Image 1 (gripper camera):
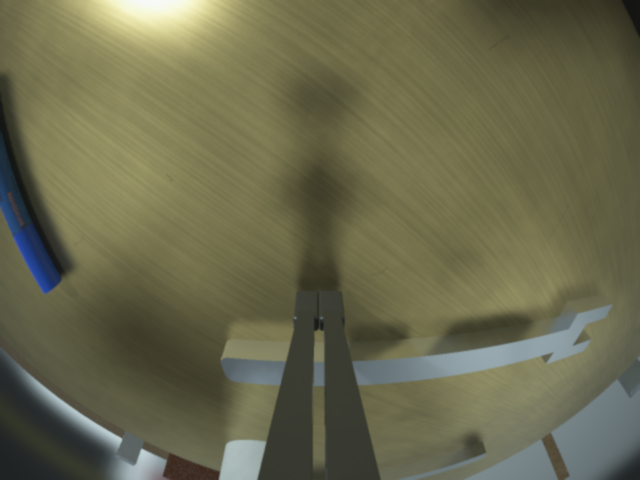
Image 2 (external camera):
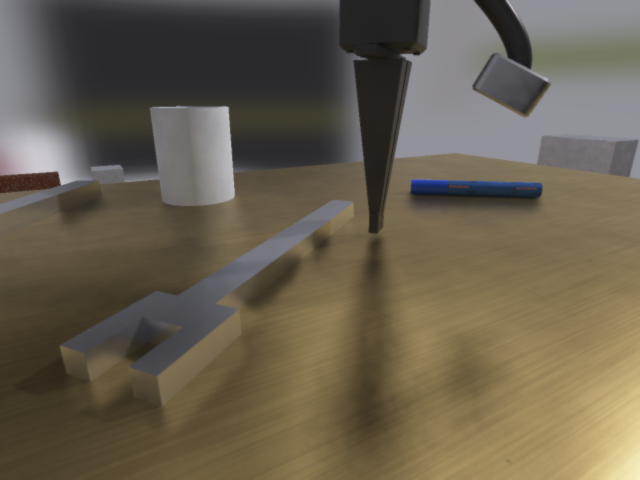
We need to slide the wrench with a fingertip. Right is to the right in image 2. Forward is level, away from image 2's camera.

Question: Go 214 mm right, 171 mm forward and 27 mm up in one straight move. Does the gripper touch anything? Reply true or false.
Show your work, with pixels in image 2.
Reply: Path of the gripper's tip: (376, 229) to (538, 163)
Height above the table: 4 mm to 31 mm
Nothing is in the way.
Answer: false
